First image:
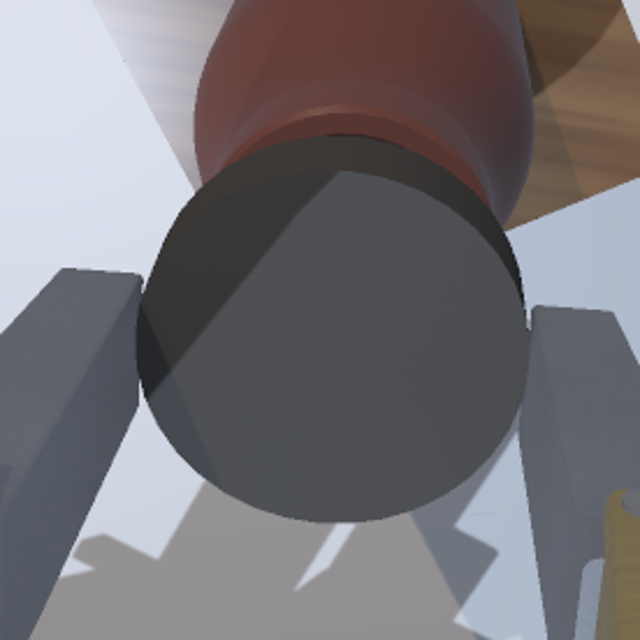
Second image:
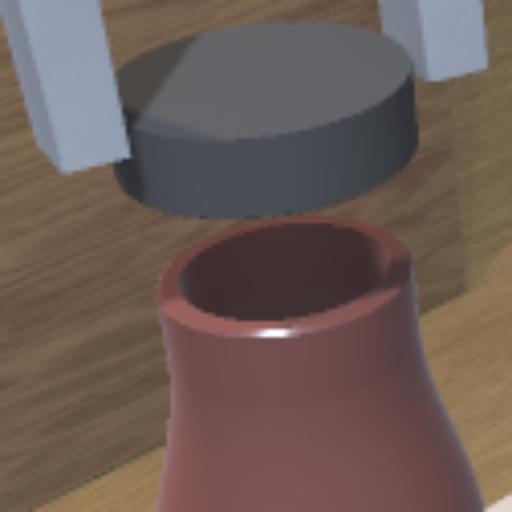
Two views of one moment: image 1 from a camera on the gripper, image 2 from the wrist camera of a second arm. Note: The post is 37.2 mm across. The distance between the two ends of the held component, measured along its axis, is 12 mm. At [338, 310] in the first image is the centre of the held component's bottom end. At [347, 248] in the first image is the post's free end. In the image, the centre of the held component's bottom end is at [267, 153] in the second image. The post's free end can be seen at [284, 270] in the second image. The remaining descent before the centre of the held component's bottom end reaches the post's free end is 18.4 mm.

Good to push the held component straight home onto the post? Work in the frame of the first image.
Yes. It's lined up and straight, so push it straight on.
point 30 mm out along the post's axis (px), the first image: [332, 356]
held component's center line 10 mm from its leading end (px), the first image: [333, 349]
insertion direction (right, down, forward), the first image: [0.01, -0.39, 0.92]
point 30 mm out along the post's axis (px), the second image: [256, 76]
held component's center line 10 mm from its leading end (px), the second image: [258, 87]
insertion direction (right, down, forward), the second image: [0.08, 0.87, 0.49]
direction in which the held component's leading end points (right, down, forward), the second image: [0.07, 0.87, 0.49]
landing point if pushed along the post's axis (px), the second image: [283, 270]
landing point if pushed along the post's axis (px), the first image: [347, 248]
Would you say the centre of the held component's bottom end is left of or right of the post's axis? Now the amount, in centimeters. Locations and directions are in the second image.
0.00 cm
